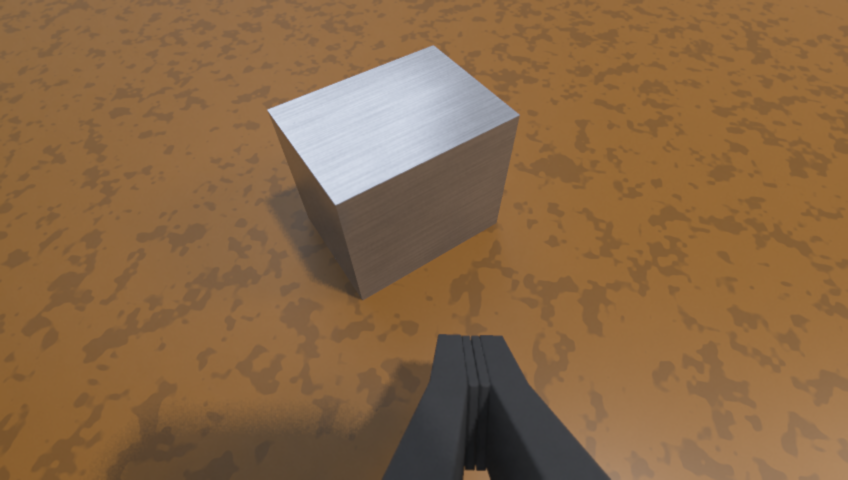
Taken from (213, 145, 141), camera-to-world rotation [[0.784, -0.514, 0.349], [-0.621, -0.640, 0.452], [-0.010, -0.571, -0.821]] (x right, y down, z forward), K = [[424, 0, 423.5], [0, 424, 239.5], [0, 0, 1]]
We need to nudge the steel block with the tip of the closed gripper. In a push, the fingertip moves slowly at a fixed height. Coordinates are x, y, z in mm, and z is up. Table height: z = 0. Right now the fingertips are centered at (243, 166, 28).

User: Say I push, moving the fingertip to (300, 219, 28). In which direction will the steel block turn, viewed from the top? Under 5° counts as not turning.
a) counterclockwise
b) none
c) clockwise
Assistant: a

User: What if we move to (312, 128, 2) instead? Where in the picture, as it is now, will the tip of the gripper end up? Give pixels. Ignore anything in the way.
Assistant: (695, 358)

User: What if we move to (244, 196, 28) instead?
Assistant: (403, 294)

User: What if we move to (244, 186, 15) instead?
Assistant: (426, 334)
